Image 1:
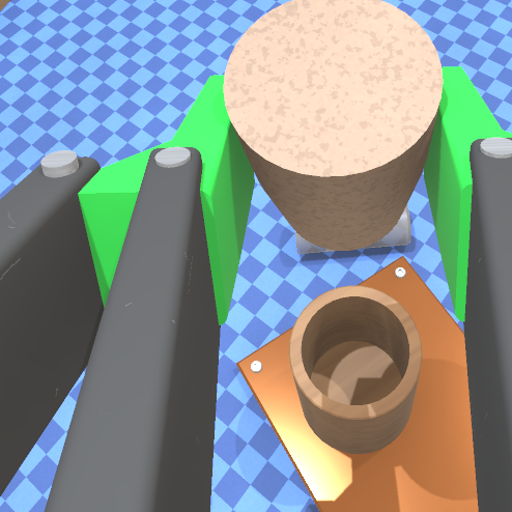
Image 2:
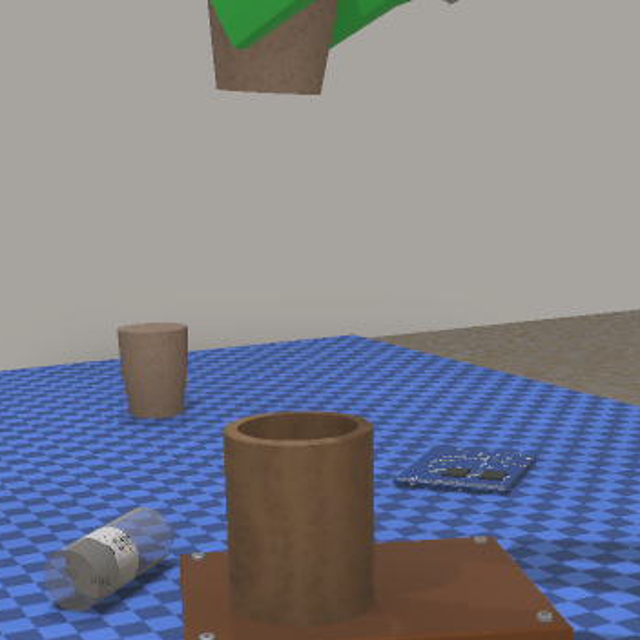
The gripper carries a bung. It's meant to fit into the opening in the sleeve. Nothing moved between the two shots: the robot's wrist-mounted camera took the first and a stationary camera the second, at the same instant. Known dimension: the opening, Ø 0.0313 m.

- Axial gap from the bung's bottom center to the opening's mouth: 82.9 mm
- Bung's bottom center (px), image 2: (268, 91)
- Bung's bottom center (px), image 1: (342, 189)
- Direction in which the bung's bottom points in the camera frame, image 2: [-0.05, 0.96, 0.29]
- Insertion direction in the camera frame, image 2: [0.03, 0.97, 0.23]
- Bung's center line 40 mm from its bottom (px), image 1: (331, 80)
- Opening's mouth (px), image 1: (355, 348)
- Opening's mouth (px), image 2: (297, 426)

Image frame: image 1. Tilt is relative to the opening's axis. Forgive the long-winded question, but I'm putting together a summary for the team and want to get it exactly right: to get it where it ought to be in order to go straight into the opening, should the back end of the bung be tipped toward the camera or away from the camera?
Away

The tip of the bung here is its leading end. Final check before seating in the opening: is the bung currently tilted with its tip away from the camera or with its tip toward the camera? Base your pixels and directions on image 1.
It is tilted with its tip 6° away from the camera.
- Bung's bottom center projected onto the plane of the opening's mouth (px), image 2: (278, 426)
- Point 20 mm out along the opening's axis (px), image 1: (354, 324)
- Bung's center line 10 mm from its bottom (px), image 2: (270, 48)
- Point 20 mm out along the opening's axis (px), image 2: (295, 349)
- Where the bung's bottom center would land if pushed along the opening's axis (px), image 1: (349, 331)

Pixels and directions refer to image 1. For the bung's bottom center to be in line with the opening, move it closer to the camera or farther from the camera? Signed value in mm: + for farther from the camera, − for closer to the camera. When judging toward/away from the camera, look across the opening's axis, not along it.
-4.9

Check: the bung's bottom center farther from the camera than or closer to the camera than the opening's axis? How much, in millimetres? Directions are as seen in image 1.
Farther, 4.9 mm
